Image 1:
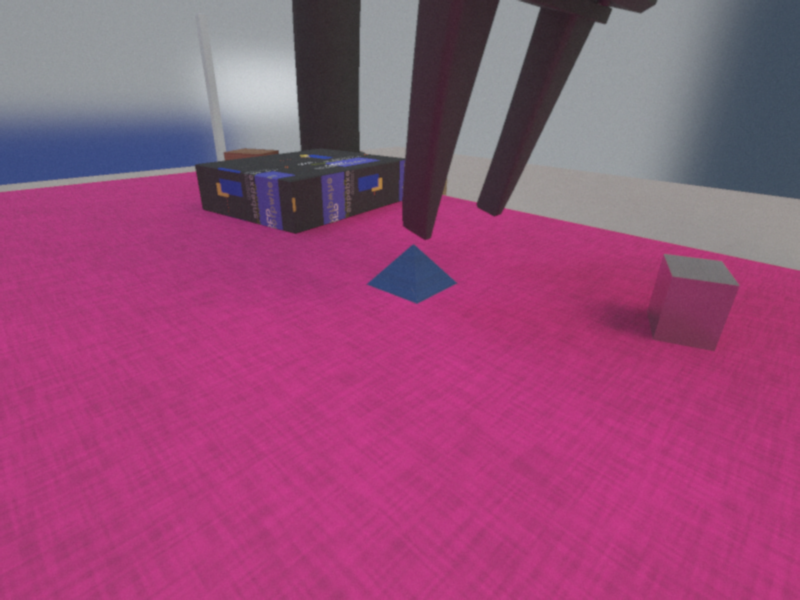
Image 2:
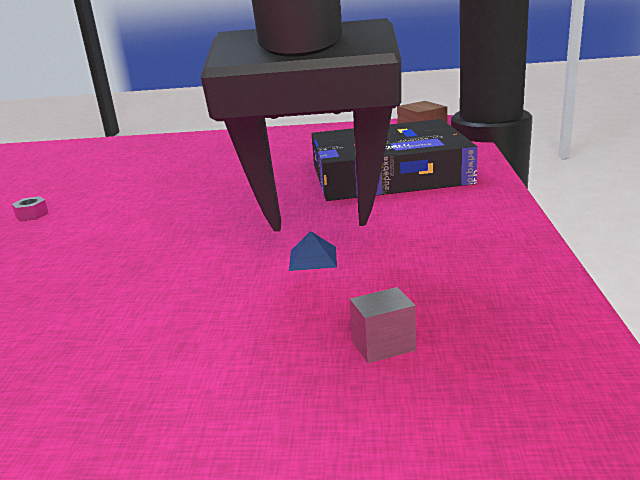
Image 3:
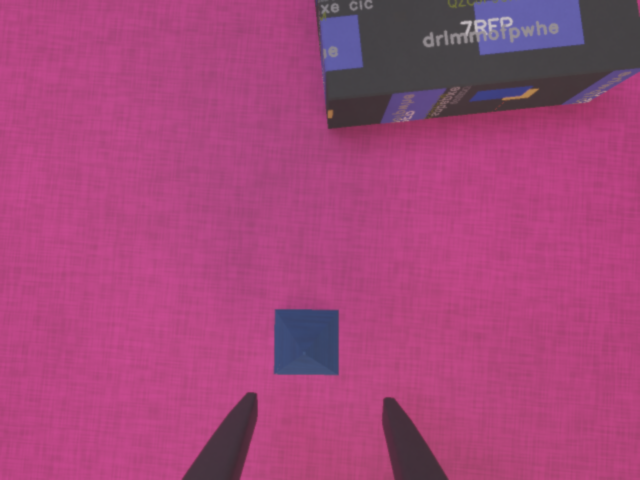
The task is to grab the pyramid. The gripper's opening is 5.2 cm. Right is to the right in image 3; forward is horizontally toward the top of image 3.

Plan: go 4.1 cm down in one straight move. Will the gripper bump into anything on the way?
Yes
